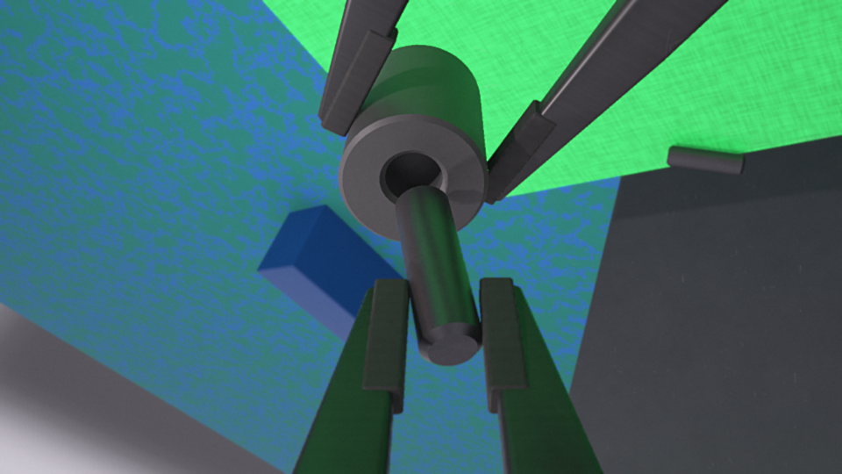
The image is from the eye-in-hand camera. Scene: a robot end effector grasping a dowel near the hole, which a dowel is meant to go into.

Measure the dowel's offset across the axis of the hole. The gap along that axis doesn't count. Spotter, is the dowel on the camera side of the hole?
No
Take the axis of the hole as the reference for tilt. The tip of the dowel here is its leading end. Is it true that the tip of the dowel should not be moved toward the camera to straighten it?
Yes
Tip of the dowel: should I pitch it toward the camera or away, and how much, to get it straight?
Away, 7.4°
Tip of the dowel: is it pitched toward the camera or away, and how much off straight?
Toward, 7.4°
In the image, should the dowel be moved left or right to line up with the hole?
Left
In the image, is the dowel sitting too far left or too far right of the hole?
Right
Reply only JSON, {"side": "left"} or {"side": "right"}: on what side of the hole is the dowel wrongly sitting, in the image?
{"side": "right"}
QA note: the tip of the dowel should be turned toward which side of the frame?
Right
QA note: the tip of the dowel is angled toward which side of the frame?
Left
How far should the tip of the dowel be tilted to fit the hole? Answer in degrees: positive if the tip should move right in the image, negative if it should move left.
+10.2°
